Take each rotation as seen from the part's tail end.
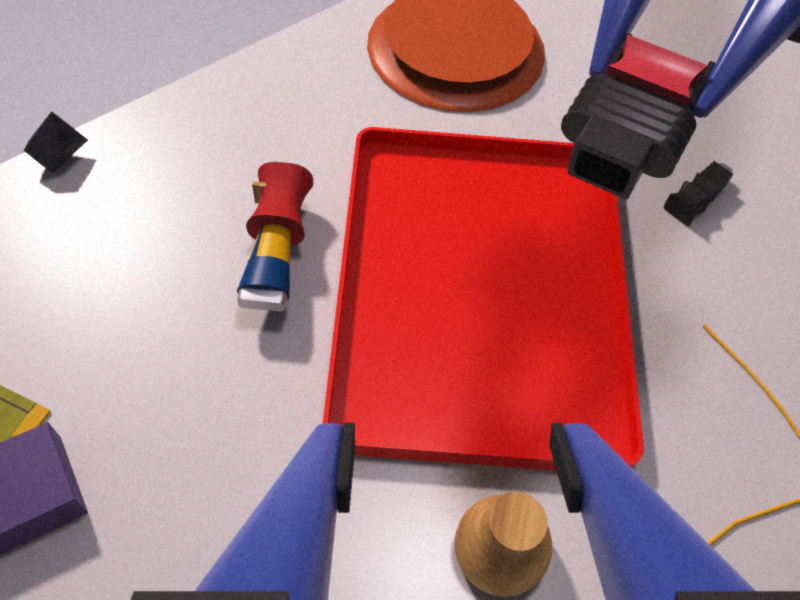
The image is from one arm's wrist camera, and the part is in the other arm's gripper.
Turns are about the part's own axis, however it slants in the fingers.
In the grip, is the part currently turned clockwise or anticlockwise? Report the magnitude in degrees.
Anticlockwise, 3 degrees
